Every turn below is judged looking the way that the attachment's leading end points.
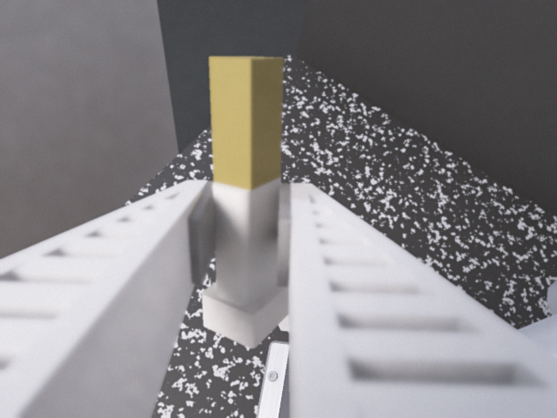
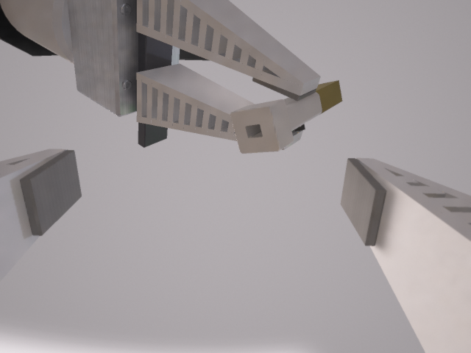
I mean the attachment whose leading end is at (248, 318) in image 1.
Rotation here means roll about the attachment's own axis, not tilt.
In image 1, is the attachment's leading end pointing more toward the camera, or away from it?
away

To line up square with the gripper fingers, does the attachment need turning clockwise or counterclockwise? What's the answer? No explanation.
counterclockwise
